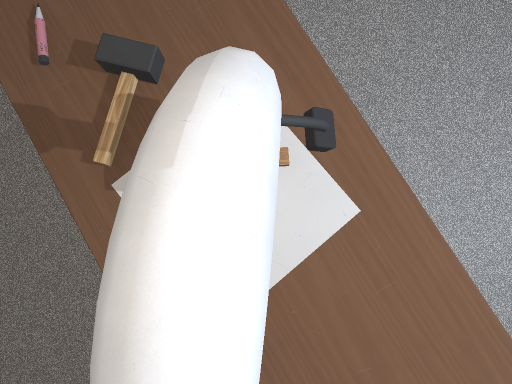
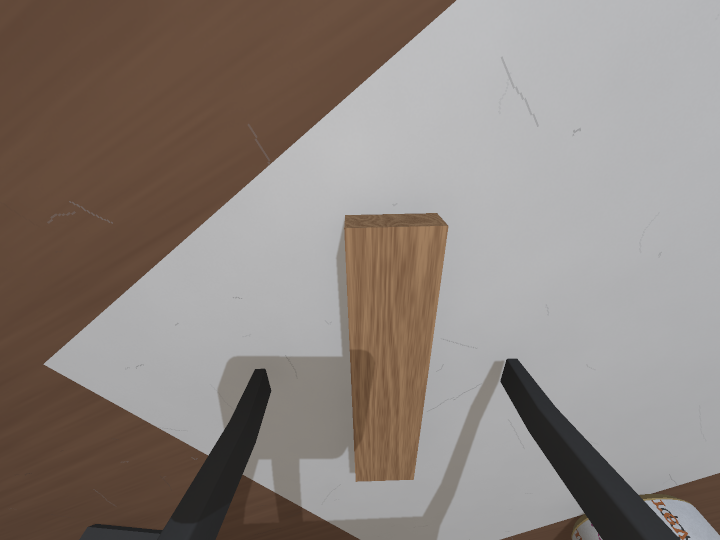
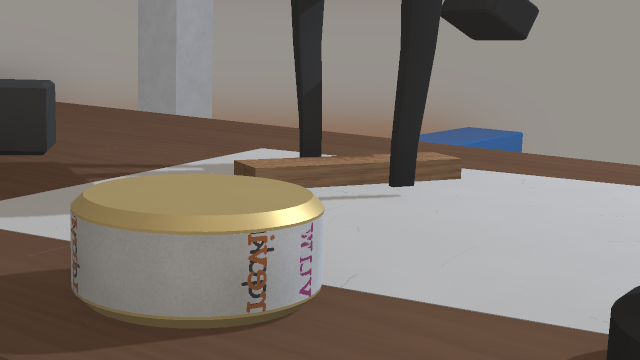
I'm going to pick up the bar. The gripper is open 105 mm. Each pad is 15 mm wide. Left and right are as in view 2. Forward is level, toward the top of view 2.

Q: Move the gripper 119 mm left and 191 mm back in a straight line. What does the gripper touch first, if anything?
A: The bar
